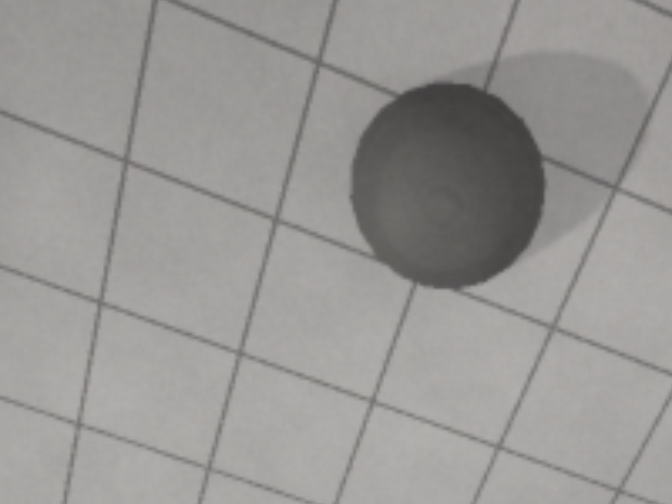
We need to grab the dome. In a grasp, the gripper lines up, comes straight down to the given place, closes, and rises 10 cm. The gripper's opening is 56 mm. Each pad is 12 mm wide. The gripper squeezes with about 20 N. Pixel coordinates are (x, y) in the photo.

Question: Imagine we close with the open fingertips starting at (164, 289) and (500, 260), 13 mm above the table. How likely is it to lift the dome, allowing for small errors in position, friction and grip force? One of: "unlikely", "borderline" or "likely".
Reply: unlikely
